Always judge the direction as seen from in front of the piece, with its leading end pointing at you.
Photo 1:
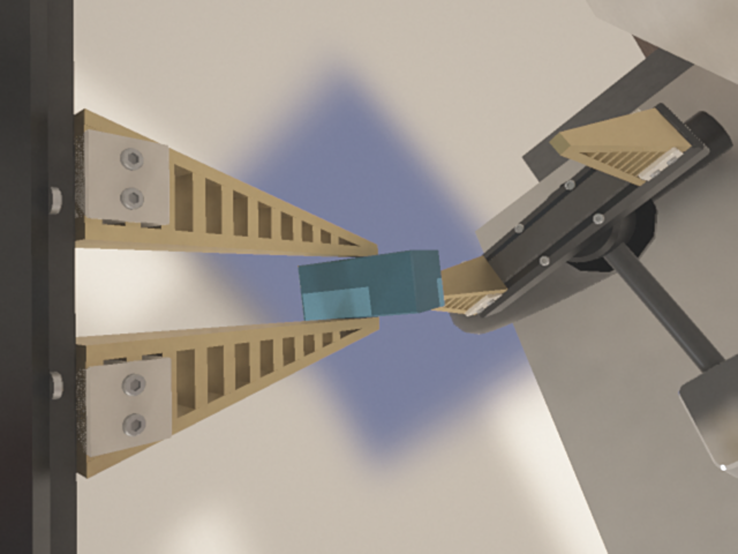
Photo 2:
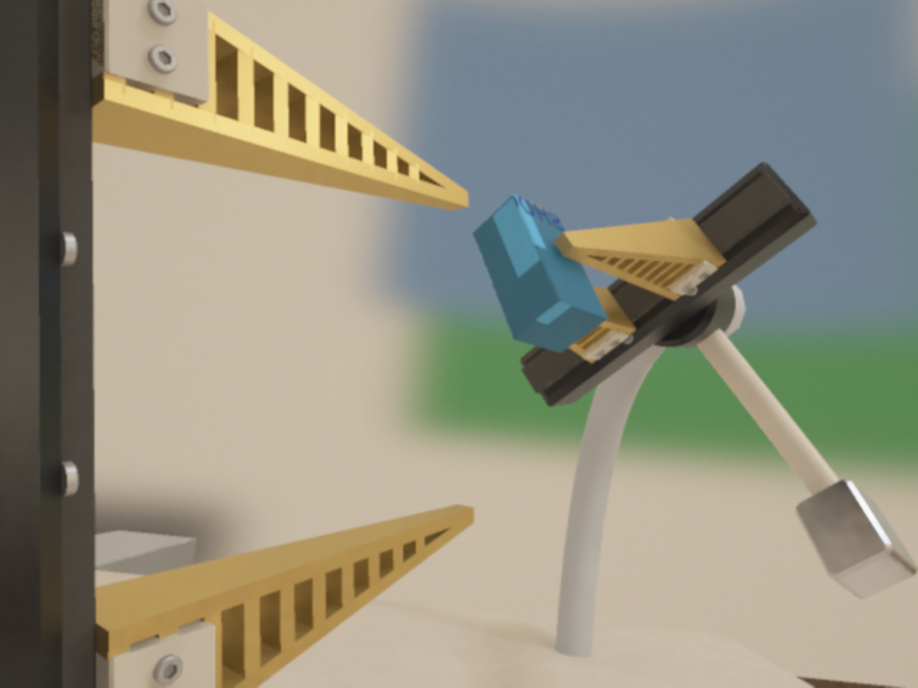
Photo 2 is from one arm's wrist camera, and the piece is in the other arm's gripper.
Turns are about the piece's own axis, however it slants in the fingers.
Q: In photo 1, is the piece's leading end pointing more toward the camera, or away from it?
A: Away
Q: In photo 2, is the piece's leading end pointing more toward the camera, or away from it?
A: Toward
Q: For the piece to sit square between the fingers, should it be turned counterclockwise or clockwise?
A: Counterclockwise
